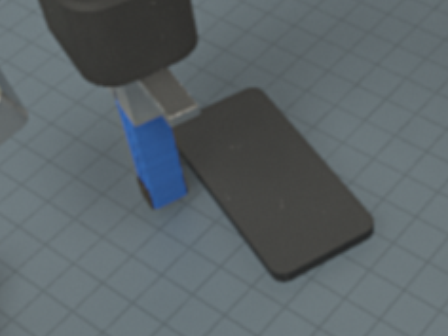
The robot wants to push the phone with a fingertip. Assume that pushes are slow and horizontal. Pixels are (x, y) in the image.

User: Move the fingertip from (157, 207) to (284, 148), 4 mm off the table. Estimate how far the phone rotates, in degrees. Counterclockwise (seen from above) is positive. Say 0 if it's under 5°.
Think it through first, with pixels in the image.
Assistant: In the image, it goes mostly right.
The center of mass is at (267, 177).
The push's line passes above the center of mass.
Pushing right, above the center of mass, turns it clockwise.
Answer: -33
